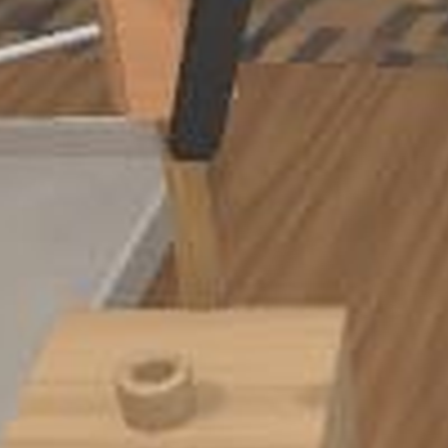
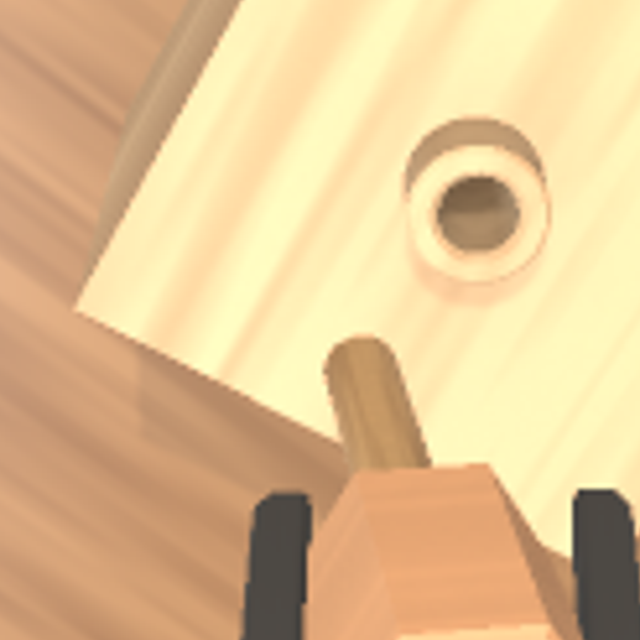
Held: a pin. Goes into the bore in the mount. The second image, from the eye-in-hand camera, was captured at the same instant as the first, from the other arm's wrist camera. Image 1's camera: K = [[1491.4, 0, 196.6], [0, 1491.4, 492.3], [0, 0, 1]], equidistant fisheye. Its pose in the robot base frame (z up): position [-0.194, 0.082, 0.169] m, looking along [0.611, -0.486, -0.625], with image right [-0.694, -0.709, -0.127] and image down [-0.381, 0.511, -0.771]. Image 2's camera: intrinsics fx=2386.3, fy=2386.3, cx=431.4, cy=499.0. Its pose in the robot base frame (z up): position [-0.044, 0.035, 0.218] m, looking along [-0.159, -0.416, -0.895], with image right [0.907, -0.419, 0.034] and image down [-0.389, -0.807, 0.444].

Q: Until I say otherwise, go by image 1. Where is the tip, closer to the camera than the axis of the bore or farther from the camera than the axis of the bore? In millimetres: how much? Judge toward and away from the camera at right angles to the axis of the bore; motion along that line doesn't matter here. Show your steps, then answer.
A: Image 1: tip at (202, 304), bore at (152, 368)
Image 2: tip at (360, 367), bore at (479, 217)
Let g be the gap along the axis, d the offset away from image 1's camera, and s the offset to the right in image 1
s ≈ 7.8 mm
In image 1 it looks 6.9 mm out along the axis: 0.83 g + 0.55 d - 0.01 s = 6.9
In image 2 it looks -9.5 mm across the axis (right is positive): 0.92 d - 0.39 s = -9.5
Solving: g = 13.1 mm, d = -7.0 mm
Answer: closer, 7.0 mm
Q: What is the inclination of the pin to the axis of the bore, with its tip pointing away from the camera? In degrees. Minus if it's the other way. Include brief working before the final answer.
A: If it were straight, the pin would be seen about 58° from end-on
It's seen about 66° from end-on
Its back end leans 66 - 58 = 8° farther from the camera, so its tip points closer to the camera
Answer: -8
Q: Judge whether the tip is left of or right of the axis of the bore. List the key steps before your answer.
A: Tip at (202, 304), bore at (152, 368)
Gap along the axis ≈ 13.1 mm
Pushed straight in, it lands at (215, 388)
Its miss has a component of 58.6 px right
Scale that way ≈ 7.48 px/mm
Offset = 58.6 / 7.48 = 7.8 mm
Answer: right
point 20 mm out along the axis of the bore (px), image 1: (130, 241)
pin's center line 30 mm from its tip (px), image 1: (171, 78)
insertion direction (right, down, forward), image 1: [0.13, 0.77, 0.62]
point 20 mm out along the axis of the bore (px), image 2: (495, 323)
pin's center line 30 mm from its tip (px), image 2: (429, 594)
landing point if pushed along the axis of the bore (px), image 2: (358, 296)
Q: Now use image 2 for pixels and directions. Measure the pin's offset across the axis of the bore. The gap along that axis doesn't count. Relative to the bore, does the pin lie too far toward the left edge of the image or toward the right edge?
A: It lies too far toward the left edge.
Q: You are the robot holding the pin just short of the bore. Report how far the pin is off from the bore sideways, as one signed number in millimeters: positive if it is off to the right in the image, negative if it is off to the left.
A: -9.1 mm
